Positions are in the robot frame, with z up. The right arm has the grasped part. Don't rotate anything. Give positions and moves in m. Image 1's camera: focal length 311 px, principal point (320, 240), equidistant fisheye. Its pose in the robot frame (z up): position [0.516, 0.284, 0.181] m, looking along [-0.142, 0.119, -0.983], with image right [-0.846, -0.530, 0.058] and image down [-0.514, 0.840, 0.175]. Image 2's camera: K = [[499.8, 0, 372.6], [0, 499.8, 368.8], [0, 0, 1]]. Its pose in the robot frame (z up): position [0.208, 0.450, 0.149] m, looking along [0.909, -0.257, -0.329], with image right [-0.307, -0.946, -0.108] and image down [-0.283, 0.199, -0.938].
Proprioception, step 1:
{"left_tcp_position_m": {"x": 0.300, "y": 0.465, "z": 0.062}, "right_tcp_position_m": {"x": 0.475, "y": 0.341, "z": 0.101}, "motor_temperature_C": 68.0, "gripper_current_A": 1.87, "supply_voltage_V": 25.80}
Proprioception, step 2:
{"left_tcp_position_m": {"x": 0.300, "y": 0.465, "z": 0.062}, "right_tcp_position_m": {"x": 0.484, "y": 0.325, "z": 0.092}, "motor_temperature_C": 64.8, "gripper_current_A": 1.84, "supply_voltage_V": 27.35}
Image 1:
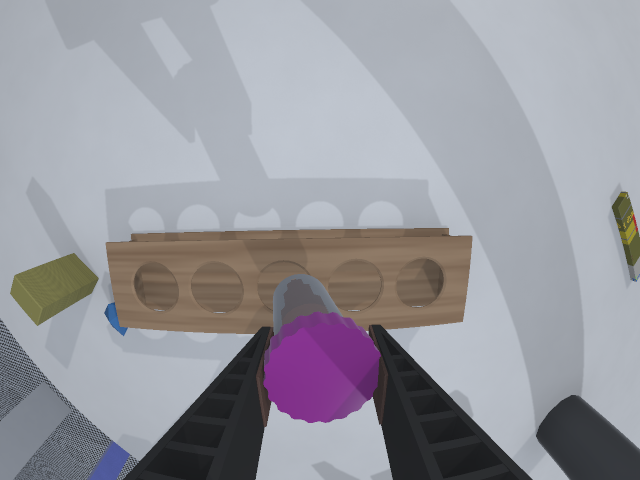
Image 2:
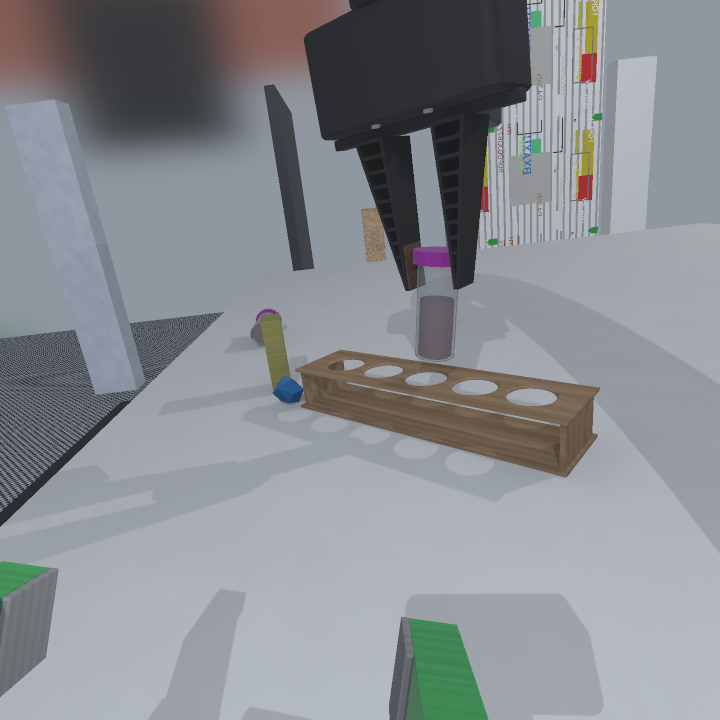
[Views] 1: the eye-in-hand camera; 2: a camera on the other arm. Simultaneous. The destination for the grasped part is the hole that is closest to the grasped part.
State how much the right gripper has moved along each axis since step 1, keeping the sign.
{"x": 0.009, "y": -0.016, "z": -0.009}
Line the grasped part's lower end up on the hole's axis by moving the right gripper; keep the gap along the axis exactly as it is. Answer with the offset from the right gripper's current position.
{"x": 0.007, "y": 0.004, "z": 0.000}
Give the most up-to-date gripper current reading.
1.84 A
